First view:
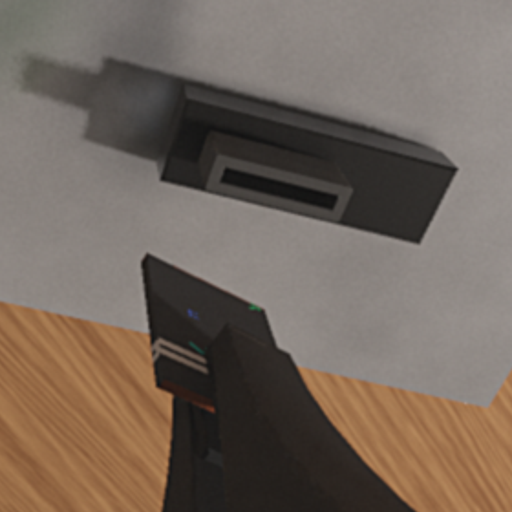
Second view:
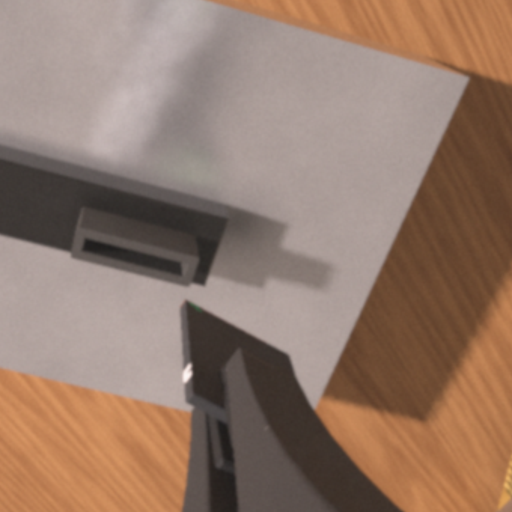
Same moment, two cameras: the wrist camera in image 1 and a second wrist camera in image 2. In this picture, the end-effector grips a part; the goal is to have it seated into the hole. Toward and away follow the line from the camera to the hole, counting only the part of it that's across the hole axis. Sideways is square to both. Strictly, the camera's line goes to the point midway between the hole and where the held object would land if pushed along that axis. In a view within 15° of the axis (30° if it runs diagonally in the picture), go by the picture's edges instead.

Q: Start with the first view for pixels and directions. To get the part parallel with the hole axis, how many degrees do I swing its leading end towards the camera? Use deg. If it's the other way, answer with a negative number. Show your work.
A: Leading end at (203, 285)
10 mm back along its center line: (211, 319)
If it were straight, that would be at (210, 318)
The difference has a component of 1.8 px away from the camera
At about 5.2 px/mm, that's 1.8 / 5.2 = 0.3 mm
Its back end leans asin(0.3 / 10) = 2° that way, so its leading end points towards the camera
Answer: -2
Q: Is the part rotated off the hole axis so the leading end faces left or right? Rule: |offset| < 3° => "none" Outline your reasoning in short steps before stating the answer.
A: Leading end at (203, 285)
10 mm back along its center line: (211, 319)
If it were straight, that would be at (210, 318)
The difference has a component of 0.3 px right
At about 6.25 px/mm, that's 0.3 / 6.25 = 0.0 mm
Its back end leans asin(0.0 / 10) = 0° that way
Answer: none
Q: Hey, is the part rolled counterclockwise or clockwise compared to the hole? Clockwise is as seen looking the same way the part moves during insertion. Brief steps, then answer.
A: Across its leading end, its midline runs from (143, 256) to (260, 312)
Matched to the hole, that would run from (136, 270) to (269, 299)
So it's rolled about 15° clockwise
Answer: clockwise
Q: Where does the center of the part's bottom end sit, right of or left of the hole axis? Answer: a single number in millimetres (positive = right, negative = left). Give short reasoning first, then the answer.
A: Leading end at (203, 285), hole at (279, 189)
Gap along the axis ≈ 36.0 mm
Pushed straight in, it lands at (183, 195)
Its miss has a component of 92.4 px left
Scale that way ≈ 4.8 px/mm
Offset = 92.4 / 4.8 = 19.3 mm
Answer: -19.3
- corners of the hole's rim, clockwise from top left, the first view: (224, 167), (338, 195), (332, 210), (219, 182)
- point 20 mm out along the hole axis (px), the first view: (300, 234)
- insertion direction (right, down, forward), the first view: [-0.01, -0.46, 0.89]
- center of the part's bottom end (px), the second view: (235, 330)
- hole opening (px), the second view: (134, 257)
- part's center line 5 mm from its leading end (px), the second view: (237, 343)
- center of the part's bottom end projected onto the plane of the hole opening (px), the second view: (218, 253)
